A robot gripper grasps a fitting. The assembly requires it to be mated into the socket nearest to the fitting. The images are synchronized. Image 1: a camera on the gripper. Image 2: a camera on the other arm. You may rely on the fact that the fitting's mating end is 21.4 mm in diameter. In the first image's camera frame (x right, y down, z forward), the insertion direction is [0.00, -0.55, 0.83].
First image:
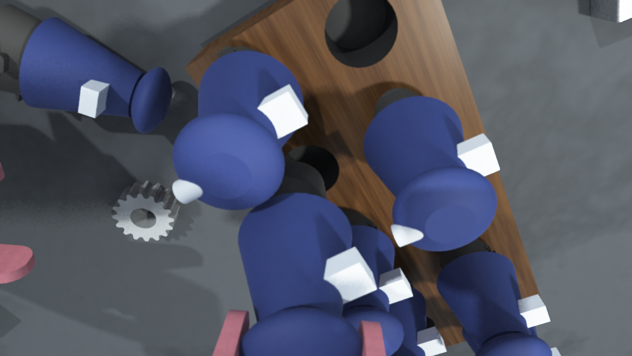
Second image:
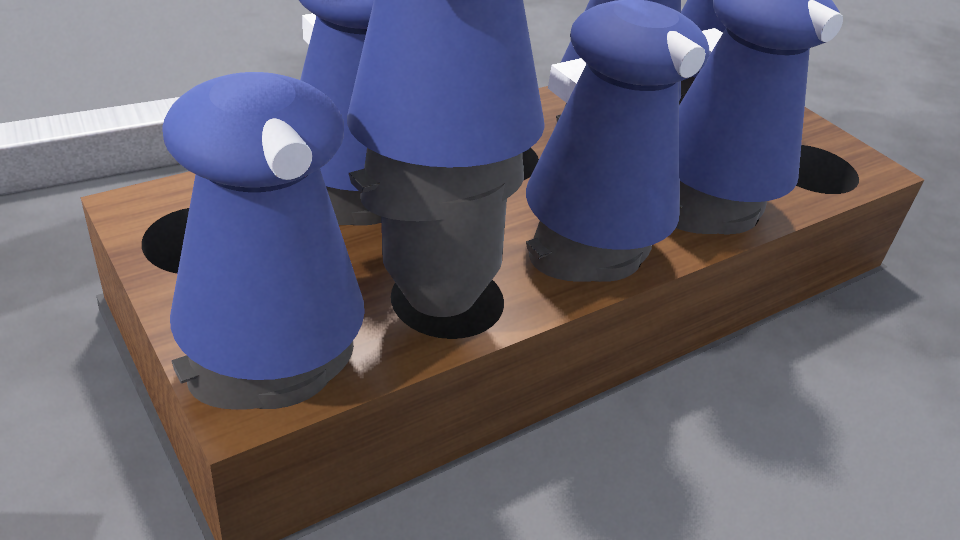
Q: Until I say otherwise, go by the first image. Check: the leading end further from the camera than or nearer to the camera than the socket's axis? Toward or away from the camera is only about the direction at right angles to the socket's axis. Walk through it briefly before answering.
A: The first image: leading end at [292, 176], socket at [309, 171]
The second image: leading end at [441, 295], socket at [447, 298]
Let g be the gap along the axis, d the offset away from the first image's camera, and s the offset to the right in the first image
s ≈ -6.3 mm
In the first image it looks 1.9 mm out along the axis: 0.53 g + 0.85 d + 0.04 s = 1.9
In the second image it looks 0.4 mm out along the axis: 0.74 g + 0.03 d + 0.67 s = 0.4
Solving: g = 6.3 mm, d = -1.4 mm
Final answer: nearer
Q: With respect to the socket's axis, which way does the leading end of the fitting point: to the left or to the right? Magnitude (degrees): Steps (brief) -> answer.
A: Leading end at [292, 176]
50 mm back along its center line: [297, 278]
If it were straight, that would be at [282, 285]
The difference has a component of 14.6 px to the right
At about 4.07 px/mm, that's 14.6 / 4.07 = 3.6 mm
Its back end leans asin(3.6 / 50) = 4° that way, so its leading end points to the left
Final answer: 4° left
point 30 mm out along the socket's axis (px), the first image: [308, 223]
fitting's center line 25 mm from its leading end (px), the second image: [444, 177]
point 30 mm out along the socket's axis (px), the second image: [460, 169]
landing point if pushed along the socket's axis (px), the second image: [439, 320]
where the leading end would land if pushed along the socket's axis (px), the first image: [293, 167]
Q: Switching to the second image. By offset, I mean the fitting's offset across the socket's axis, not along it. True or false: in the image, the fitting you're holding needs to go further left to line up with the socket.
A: False
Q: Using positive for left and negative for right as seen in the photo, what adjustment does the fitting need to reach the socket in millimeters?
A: -1.2 mm
